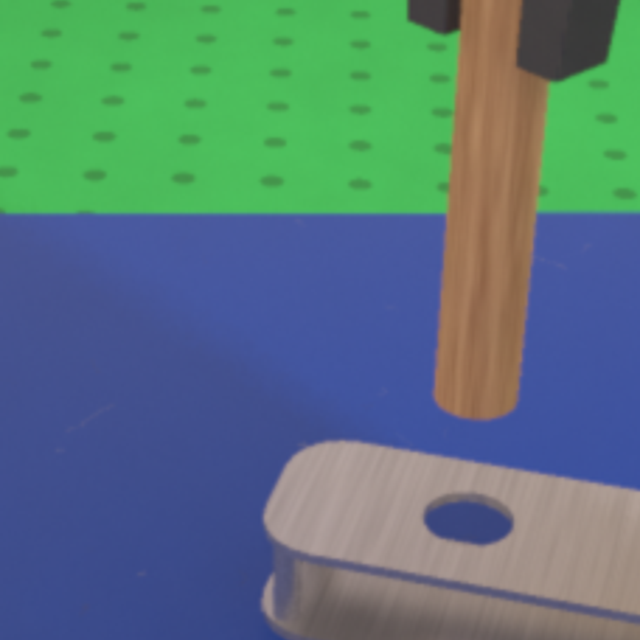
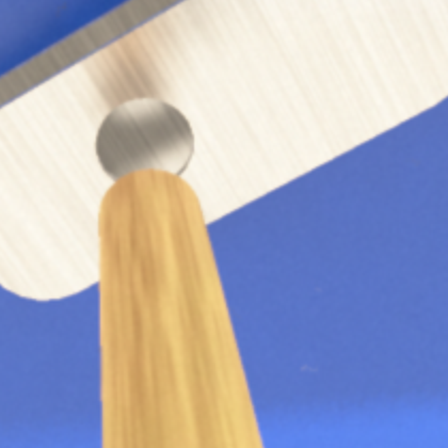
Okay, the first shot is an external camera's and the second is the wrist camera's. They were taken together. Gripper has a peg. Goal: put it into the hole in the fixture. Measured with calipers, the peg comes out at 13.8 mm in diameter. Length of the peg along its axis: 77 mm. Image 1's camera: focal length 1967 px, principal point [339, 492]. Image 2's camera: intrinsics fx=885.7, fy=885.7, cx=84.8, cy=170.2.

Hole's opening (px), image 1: [468, 518]
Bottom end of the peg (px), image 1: [475, 396]
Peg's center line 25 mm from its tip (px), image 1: [487, 262]
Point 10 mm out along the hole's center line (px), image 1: [472, 471]
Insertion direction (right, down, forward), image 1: [-0.03, 0.81, 0.58]
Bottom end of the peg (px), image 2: [149, 215]
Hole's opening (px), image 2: [144, 145]
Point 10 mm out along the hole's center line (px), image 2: [148, 171]
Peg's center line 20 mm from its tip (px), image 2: [160, 296]
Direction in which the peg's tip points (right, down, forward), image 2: [0.00, -0.41, 0.91]
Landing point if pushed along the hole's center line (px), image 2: [139, 145]
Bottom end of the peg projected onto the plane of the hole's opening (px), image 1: [465, 517]
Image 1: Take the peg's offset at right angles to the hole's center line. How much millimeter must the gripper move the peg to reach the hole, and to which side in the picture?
0.6 mm to the right
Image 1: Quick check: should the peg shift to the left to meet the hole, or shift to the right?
It should shift to the right.
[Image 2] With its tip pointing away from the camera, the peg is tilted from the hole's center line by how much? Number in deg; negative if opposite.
0
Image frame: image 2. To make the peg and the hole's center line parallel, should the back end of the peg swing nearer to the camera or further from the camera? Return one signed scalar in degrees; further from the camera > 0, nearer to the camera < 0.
0
